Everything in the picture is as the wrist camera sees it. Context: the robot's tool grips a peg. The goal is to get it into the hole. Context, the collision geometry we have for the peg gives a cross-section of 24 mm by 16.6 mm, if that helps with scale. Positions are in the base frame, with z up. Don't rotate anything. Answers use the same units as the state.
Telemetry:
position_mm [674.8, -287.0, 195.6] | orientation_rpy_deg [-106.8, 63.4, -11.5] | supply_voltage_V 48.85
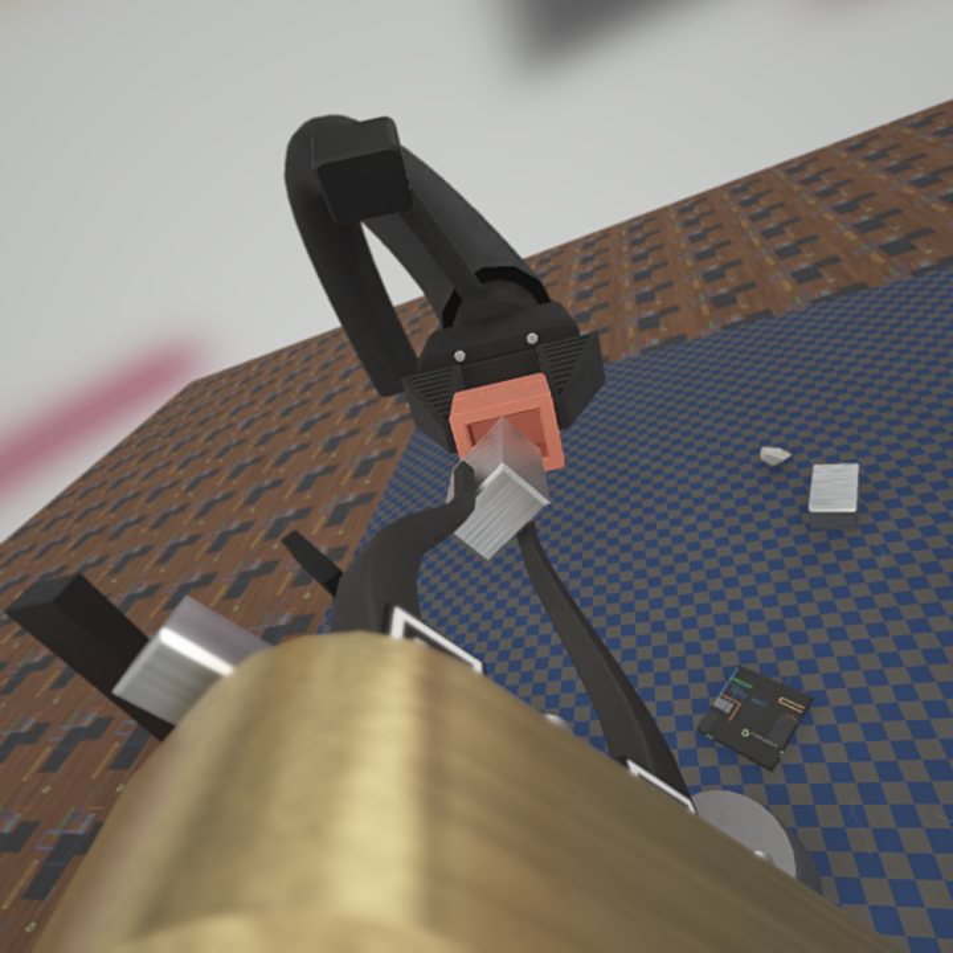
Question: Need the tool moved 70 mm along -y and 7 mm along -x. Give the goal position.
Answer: [667.8, -357.0, 195.6]
